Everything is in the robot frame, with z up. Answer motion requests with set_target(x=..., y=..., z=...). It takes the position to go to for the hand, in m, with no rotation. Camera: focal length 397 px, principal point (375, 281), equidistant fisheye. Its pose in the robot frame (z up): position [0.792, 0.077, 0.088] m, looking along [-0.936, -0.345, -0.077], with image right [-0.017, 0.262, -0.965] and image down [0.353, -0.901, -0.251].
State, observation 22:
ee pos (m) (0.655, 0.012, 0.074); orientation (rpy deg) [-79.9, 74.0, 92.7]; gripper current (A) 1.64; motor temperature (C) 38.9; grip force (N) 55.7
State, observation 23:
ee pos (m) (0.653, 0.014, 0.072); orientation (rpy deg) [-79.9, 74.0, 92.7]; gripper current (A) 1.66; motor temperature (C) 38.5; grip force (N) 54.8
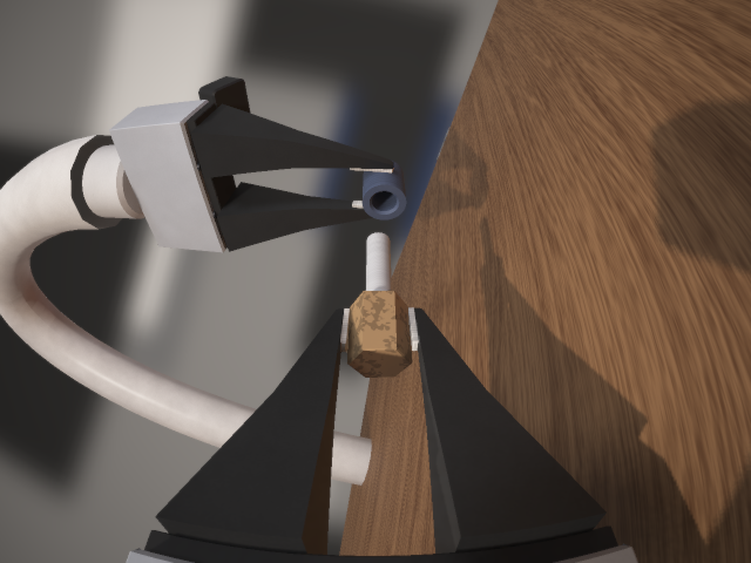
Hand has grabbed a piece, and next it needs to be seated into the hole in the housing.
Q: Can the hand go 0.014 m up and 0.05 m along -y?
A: set_target(x=0.653, y=-0.036, z=0.086)
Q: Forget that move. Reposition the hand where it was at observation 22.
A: set_target(x=0.655, y=0.012, z=0.074)
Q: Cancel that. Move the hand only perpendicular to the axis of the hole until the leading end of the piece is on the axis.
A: set_target(x=0.653, y=0.016, z=0.069)
